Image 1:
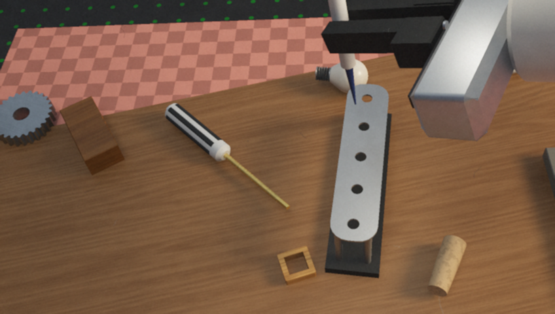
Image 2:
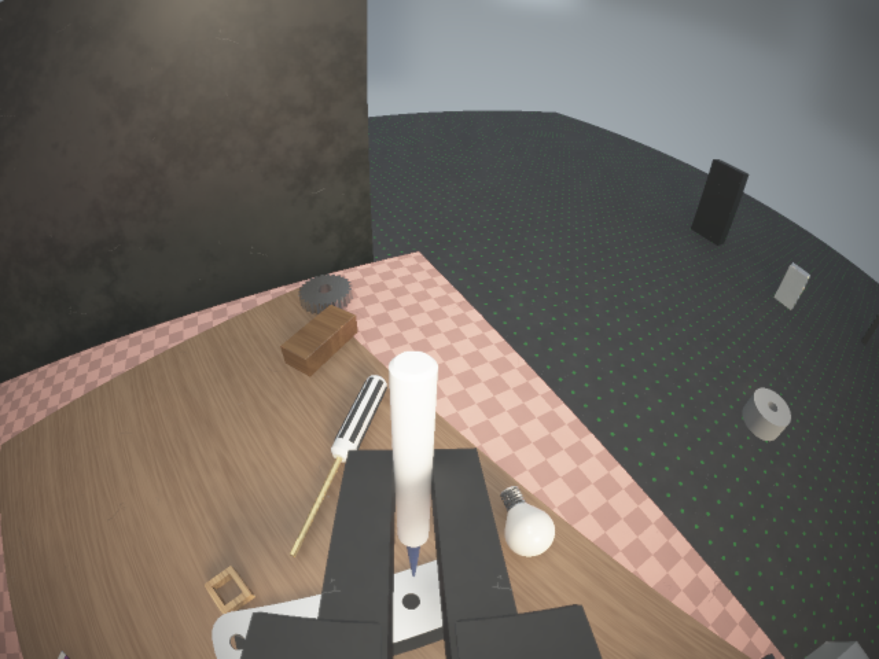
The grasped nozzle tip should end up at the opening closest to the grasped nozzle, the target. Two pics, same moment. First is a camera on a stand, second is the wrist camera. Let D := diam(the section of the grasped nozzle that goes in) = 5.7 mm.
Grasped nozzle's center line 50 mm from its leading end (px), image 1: (345, 46)
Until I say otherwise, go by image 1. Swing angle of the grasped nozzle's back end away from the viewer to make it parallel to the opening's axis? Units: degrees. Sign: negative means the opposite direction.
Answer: -4
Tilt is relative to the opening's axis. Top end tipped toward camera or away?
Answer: away
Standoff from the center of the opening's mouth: 18.7 mm
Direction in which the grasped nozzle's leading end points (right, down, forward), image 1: [0.22, 0.65, 0.73]
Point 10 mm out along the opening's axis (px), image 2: (410, 597)
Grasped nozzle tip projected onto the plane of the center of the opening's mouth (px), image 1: (355, 121)
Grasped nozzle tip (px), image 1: (355, 104)
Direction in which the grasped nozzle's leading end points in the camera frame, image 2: [-0.05, 0.85, 0.53]
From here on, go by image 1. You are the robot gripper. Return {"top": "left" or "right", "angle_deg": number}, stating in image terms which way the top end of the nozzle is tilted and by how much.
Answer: {"top": "left", "angle_deg": 7}
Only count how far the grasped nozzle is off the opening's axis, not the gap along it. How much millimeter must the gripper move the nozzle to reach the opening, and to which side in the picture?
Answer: 6.0 mm to the right
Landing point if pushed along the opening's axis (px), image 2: (414, 585)
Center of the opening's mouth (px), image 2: (411, 601)
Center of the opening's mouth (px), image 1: (363, 126)
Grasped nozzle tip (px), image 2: (413, 575)
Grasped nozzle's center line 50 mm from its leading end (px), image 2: (413, 510)
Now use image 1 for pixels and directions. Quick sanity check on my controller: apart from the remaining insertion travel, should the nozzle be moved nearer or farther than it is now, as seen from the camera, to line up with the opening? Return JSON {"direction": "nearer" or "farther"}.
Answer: {"direction": "nearer"}
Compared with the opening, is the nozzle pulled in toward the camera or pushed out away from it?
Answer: Pushed out
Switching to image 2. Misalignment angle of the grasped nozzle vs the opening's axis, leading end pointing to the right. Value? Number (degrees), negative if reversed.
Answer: 0
